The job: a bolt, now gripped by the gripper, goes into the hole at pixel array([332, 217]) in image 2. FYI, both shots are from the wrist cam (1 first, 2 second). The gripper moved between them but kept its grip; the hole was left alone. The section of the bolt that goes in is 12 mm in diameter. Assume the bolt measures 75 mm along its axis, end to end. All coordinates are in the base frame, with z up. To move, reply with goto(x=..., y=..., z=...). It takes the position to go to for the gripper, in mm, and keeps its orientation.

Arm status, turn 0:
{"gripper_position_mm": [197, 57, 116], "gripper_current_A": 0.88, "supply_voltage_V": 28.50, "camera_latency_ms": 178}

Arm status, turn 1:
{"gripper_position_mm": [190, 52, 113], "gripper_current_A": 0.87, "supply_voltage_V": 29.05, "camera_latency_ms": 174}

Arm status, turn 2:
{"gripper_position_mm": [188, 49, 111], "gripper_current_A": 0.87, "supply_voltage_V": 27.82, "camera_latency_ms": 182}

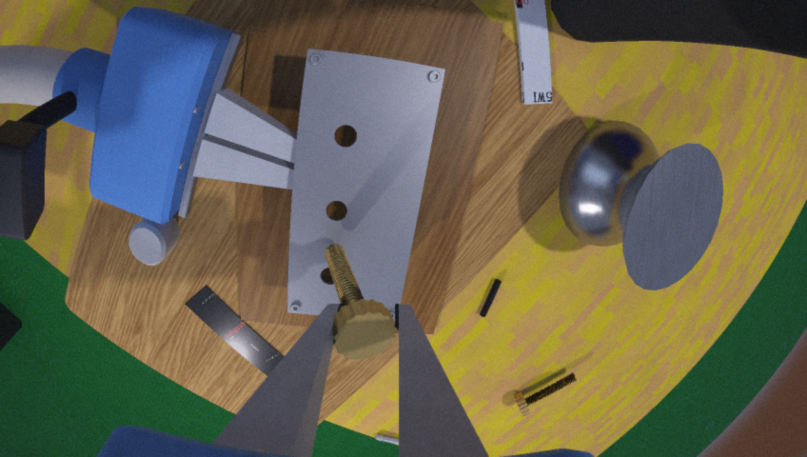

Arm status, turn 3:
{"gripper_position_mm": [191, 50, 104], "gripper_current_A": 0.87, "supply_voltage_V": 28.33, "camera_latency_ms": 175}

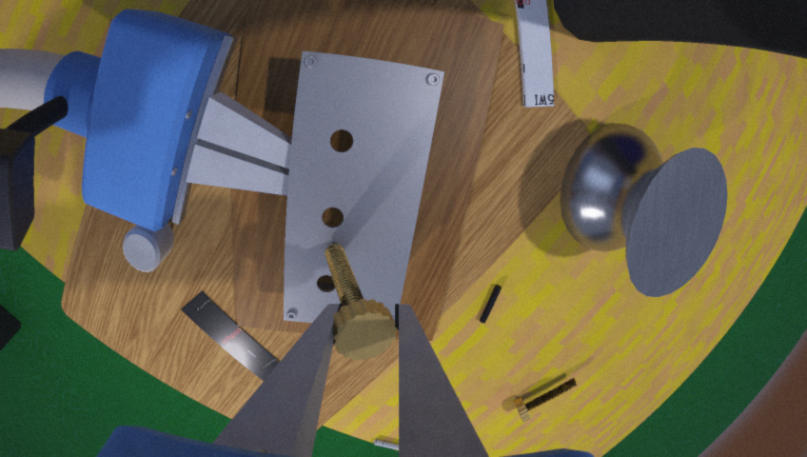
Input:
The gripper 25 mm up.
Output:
goto(x=191, y=50, z=129)
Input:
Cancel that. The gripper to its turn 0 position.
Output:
goto(x=197, y=57, z=116)
